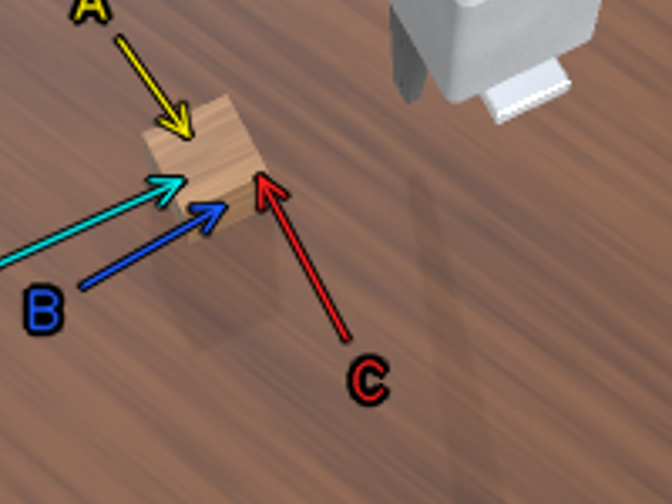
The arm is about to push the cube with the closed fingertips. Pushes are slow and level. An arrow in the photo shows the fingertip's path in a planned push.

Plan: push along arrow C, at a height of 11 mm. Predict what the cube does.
It slides, and turns counterclockwise by about 20° (seen from above).
